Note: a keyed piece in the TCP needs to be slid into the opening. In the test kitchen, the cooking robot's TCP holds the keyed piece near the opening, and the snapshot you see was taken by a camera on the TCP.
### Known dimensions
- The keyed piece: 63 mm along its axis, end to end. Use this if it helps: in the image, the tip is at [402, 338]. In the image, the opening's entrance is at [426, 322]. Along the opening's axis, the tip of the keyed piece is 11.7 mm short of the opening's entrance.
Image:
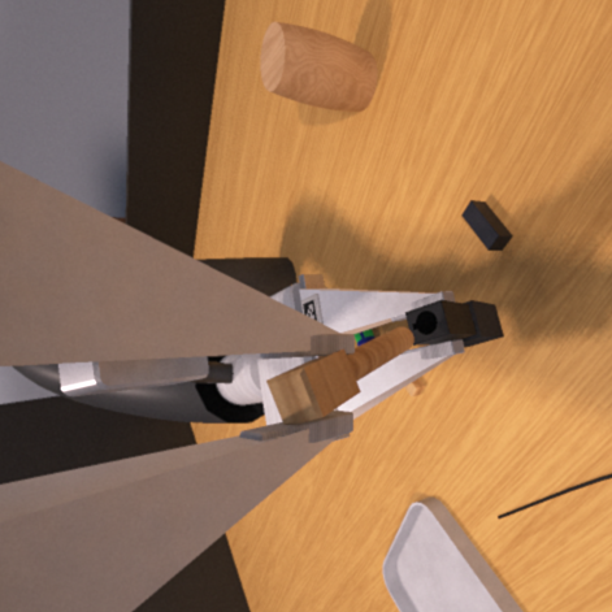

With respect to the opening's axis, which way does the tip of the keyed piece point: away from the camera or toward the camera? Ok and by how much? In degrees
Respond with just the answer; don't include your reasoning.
Away, 4°

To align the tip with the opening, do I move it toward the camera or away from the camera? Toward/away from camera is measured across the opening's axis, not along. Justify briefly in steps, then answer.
Tip at [402, 338], opening at [426, 322]
Gap along the axis ≈ 11.7 mm
Pushed straight in, it lands at [417, 338]
Its miss has a component of 8.4 px away from the camera
Scale that way ≈ 2.36 px/mm
Offset = 8.4 / 2.36 = 3.6 mm
Answer: Toward

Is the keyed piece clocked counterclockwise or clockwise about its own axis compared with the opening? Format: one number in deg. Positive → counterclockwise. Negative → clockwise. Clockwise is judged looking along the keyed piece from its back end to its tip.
1

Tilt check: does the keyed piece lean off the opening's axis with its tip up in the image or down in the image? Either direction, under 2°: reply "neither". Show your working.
Tip at [402, 338]
50 mm back along its center line: [323, 382]
If it were straight, that would be at [309, 339]
The difference has a component of 42.6 px down in the image
At about 3.81 px/mm, that's 42.6 / 3.81 = 11.2 mm
Its back end leans asin(11.2 / 50) = 13° that way, so its tip points up in the image
Answer: Up

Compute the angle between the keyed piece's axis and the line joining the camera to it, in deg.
28°

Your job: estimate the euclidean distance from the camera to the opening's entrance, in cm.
17.5 cm

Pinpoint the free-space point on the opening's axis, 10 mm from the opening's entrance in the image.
[414, 322]

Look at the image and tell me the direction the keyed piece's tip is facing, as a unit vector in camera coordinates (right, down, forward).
[0.40, -0.21, 0.89]

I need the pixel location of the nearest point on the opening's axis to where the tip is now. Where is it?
[411, 321]
